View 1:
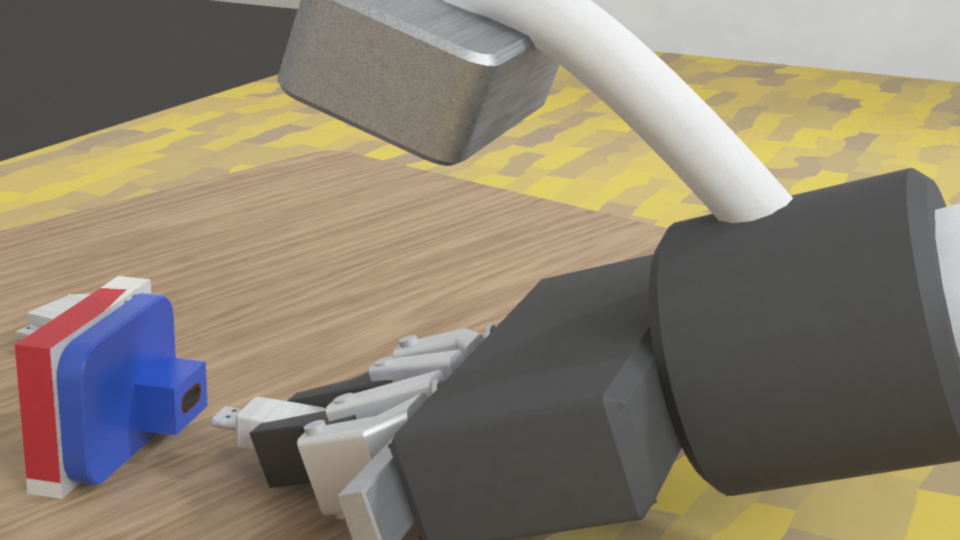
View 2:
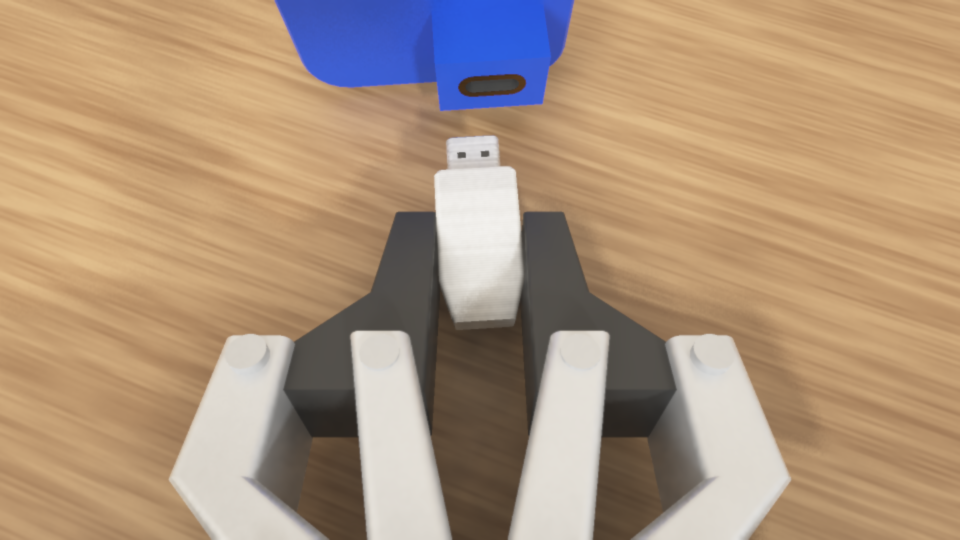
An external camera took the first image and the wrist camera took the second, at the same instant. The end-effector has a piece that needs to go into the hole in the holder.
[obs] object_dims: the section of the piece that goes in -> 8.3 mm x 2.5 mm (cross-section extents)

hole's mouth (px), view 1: (191, 397)
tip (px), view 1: (218, 416)
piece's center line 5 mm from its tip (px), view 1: (237, 419)
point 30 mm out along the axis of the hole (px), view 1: (310, 412)
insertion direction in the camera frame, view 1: [-0.97, -0.10, 0.23]
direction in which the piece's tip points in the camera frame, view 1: [-0.96, -0.14, 0.23]
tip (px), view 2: (472, 139)
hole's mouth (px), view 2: (492, 85)
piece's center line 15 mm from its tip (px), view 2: (478, 227)
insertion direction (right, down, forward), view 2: [-0.08, -0.94, 0.32]
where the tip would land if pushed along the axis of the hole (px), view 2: (468, 94)
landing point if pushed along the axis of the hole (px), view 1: (184, 411)
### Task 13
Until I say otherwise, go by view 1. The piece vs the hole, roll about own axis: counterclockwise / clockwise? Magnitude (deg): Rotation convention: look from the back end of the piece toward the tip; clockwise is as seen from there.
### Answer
0 degrees
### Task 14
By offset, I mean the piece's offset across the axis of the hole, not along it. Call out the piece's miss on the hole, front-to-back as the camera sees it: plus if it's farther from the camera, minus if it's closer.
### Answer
-2.6 mm
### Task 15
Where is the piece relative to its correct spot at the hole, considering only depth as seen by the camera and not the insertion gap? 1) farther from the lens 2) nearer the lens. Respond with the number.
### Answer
2
